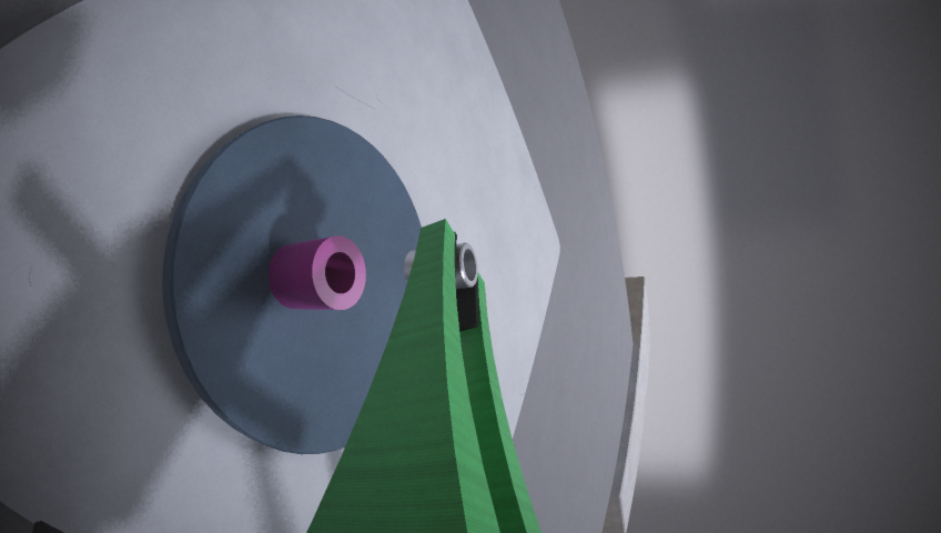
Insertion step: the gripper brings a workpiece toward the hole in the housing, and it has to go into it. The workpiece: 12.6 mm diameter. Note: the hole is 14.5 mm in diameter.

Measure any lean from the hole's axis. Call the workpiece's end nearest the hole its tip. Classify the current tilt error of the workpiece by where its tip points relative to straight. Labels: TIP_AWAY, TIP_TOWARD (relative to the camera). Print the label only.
TIP_TOWARD
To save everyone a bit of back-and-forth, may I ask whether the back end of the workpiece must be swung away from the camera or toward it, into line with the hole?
Toward
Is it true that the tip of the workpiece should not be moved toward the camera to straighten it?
Yes
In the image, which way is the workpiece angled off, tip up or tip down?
Tip down
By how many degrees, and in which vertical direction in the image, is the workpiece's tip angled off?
3° down
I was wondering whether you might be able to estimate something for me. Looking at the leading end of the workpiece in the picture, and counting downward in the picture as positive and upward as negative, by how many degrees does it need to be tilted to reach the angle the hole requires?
-3°
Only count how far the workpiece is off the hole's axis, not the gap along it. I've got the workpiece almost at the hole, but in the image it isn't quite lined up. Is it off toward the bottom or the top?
bottom
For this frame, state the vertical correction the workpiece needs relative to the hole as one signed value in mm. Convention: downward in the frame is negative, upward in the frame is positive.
+1.3 mm
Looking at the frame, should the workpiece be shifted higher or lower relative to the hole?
Higher
